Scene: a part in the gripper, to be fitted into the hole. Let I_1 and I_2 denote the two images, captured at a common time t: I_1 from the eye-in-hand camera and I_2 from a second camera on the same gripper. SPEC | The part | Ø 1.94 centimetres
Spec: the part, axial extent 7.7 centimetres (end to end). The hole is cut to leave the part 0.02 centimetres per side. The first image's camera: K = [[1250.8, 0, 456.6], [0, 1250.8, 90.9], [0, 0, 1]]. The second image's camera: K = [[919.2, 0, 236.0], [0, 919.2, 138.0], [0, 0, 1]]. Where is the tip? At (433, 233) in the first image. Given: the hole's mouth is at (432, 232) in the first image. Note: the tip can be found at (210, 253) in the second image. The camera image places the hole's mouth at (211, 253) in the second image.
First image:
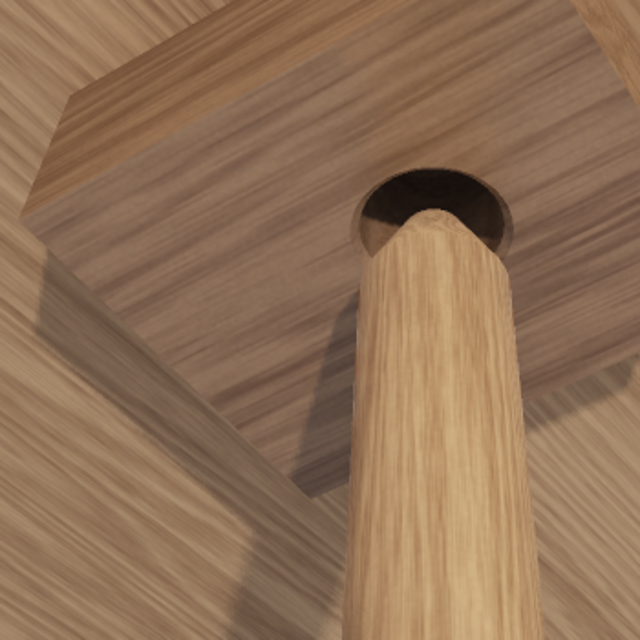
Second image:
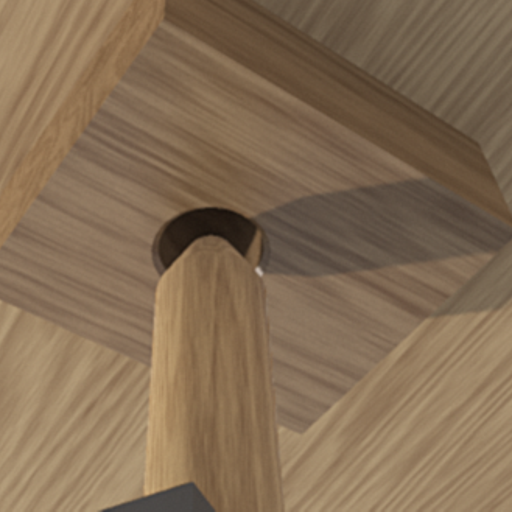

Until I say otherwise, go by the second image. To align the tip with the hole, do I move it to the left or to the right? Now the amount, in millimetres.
0.1 mm right
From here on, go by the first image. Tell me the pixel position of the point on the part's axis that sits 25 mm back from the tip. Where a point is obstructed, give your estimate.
(436, 366)
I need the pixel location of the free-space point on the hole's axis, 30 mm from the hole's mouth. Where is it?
(436, 397)
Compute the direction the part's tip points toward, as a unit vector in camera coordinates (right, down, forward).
[-0.03, -0.54, 0.84]
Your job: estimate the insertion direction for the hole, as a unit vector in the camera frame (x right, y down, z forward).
[-0.03, -0.54, 0.84]
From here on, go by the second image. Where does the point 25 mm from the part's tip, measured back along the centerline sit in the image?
(211, 352)
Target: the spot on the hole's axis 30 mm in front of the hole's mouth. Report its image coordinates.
(212, 375)
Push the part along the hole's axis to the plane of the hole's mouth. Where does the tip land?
(210, 252)
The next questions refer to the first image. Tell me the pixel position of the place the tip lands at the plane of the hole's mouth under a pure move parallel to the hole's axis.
(433, 232)
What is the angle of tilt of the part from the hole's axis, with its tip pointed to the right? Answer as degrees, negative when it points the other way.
0
